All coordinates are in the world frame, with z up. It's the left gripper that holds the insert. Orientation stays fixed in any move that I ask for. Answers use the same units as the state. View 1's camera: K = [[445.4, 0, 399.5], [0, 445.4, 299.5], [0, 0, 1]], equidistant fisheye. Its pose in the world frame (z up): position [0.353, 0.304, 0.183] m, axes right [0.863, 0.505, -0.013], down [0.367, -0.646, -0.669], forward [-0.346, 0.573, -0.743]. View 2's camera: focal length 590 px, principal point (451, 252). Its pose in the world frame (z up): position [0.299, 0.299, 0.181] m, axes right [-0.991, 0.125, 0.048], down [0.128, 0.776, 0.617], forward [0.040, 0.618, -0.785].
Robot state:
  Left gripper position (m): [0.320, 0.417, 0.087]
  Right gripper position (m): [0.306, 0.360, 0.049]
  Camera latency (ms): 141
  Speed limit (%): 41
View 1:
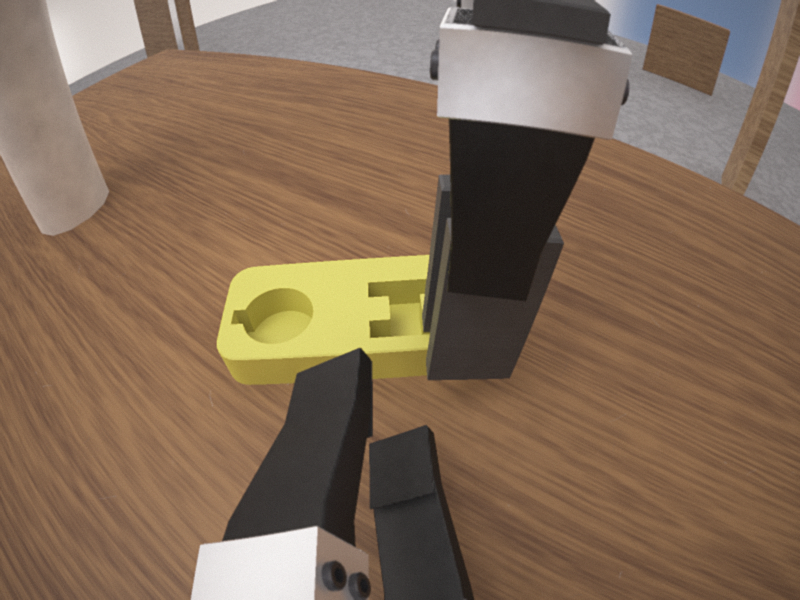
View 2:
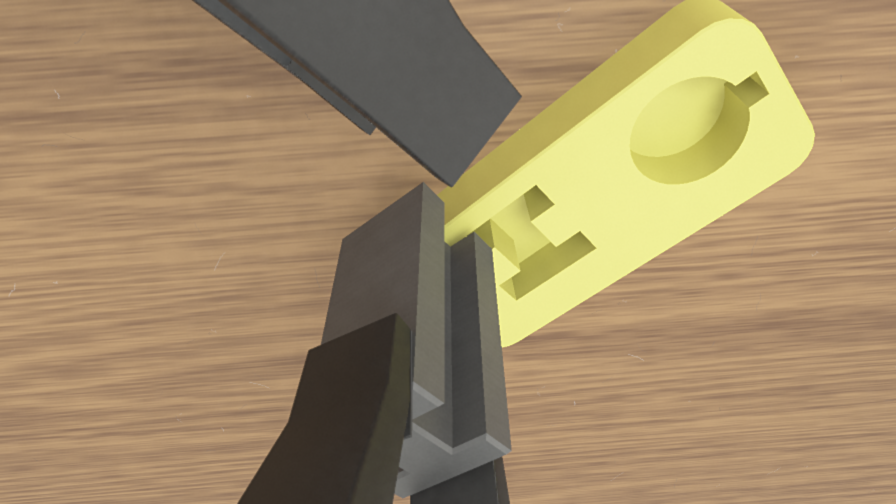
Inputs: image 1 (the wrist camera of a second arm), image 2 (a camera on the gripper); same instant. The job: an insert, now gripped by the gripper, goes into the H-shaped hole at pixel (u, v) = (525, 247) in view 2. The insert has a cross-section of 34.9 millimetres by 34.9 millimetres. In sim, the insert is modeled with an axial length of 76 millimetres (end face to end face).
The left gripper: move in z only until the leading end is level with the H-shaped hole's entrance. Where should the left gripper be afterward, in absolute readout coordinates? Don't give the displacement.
[0.320, 0.417, 0.083]
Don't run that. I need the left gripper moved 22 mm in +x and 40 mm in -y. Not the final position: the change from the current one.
[0.022, -0.040, 0.000]
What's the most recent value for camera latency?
141 ms
